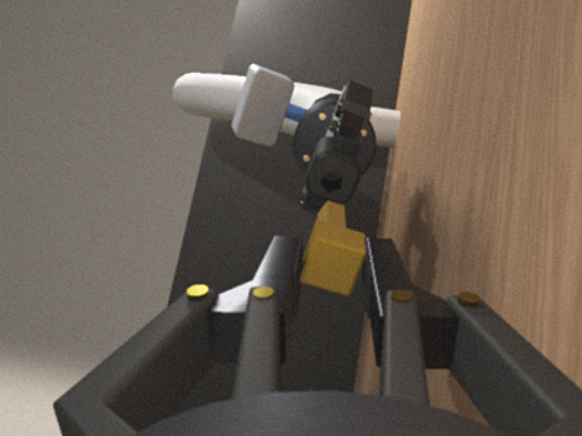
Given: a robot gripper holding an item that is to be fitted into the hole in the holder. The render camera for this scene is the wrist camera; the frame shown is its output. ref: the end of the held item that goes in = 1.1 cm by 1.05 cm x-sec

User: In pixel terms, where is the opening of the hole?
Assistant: [332, 182]
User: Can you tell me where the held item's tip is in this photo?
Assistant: [332, 213]
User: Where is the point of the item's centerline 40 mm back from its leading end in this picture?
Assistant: [332, 255]
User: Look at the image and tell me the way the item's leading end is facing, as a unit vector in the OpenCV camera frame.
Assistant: [0.02, -0.36, 0.93]
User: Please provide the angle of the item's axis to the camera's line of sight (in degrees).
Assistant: 20°
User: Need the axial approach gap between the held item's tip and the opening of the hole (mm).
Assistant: 67 mm
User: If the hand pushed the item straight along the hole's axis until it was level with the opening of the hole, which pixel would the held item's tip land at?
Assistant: [333, 170]
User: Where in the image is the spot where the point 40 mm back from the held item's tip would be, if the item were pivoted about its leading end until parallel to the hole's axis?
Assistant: [331, 257]
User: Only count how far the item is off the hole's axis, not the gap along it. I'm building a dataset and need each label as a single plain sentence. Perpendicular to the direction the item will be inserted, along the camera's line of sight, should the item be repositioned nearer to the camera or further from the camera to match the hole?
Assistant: It should be repositioned further from the camera.
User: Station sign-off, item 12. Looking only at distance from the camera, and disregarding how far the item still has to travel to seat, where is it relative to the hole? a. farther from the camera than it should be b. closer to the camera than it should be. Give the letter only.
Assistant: b
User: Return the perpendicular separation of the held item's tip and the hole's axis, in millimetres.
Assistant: 7 mm
